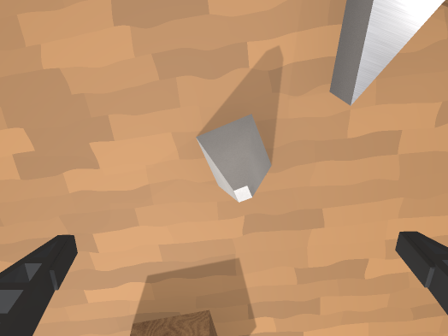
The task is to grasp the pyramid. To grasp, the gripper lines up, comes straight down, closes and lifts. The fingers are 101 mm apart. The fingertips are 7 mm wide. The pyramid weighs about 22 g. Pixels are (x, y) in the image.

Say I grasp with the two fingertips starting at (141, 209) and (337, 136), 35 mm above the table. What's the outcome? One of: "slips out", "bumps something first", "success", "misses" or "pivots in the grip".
success
